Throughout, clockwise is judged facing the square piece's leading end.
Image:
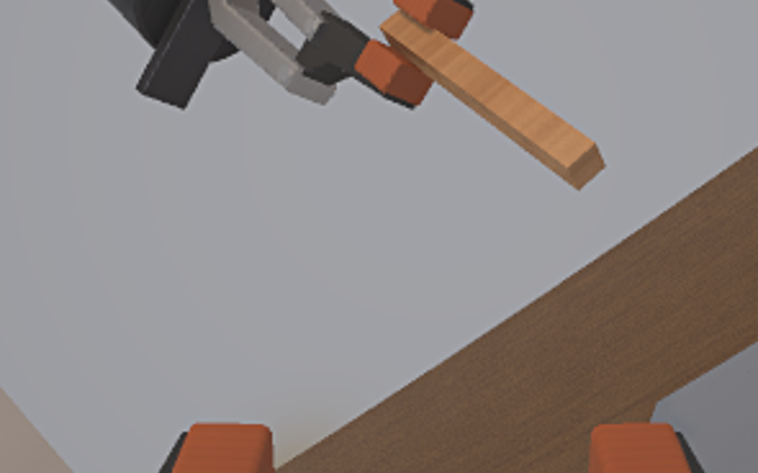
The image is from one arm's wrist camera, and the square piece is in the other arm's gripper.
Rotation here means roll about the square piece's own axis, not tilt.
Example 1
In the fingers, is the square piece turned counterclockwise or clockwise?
Clockwise
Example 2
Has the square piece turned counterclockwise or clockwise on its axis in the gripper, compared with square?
Clockwise
